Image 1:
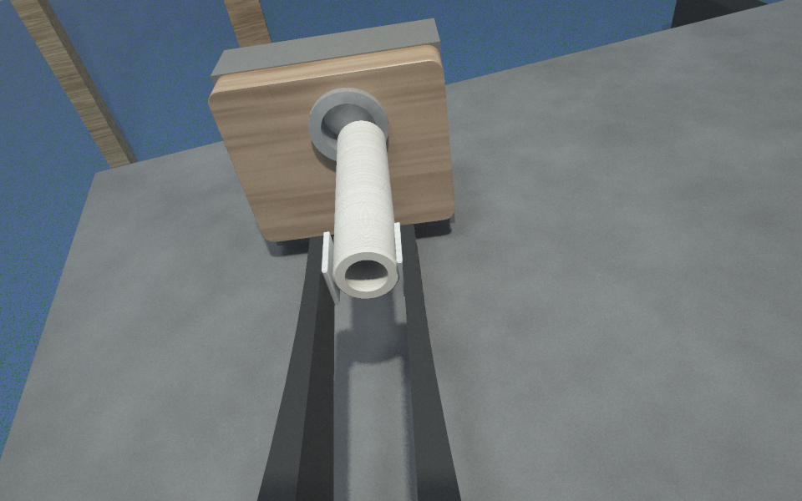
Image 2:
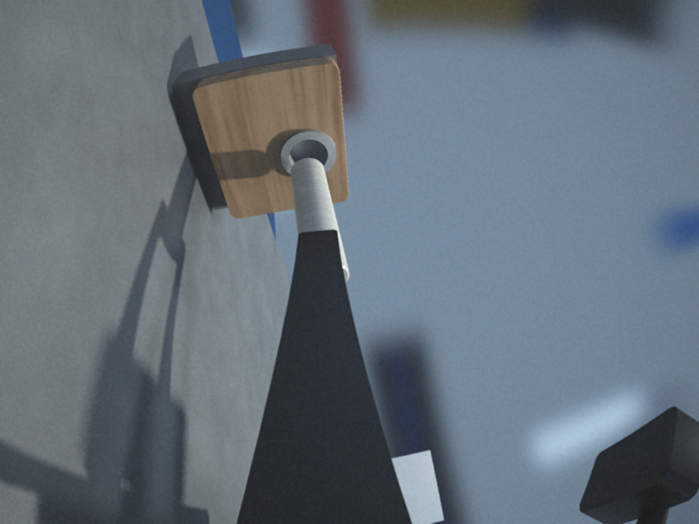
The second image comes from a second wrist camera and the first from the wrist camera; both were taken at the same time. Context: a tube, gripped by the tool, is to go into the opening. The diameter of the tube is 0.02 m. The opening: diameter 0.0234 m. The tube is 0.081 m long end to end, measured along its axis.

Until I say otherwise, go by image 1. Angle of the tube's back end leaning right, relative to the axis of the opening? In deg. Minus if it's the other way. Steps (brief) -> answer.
Tip at [361, 143]
50 mm back along its center line: [364, 214]
If it were straight, that would be at [359, 218]
The difference has a component of 4.2 px right
At about 2.94 px/mm, that's 4.2 / 2.94 = 1.4 mm
Its back end leans asin(1.4 / 50) = 2° that way, so its tip points left
So: 2

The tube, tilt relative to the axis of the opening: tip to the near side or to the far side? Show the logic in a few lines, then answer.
If it were straight, the tube would be seen about 31° from end-on
It's seen about 29° from end-on
Its back end leans 31 - 29 = 2° to the near side, so its tip points to the far side
So: Far side
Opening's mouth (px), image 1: [348, 129]
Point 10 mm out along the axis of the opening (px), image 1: [347, 141]
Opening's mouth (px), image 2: [308, 156]
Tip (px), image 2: [307, 172]
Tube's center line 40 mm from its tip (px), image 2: [315, 216]
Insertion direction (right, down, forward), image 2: [-0.15, -0.73, 0.67]
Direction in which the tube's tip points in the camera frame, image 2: [-0.18, -0.74, 0.64]
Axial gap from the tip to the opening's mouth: 9.2 mm
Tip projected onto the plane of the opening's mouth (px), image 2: [306, 164]
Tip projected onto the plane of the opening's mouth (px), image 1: [361, 131]
